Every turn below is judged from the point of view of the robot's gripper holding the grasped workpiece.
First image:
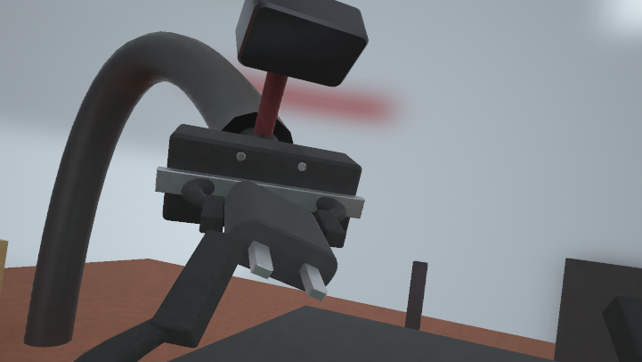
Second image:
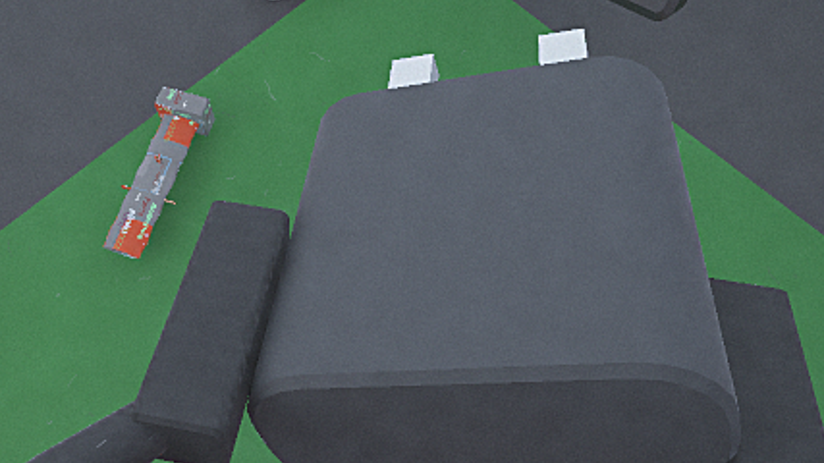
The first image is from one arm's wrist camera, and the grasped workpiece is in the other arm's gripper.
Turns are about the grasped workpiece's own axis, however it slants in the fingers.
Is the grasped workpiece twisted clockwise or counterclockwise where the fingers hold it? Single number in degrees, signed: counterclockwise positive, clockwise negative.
20

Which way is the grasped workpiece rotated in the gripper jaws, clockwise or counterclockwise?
counterclockwise
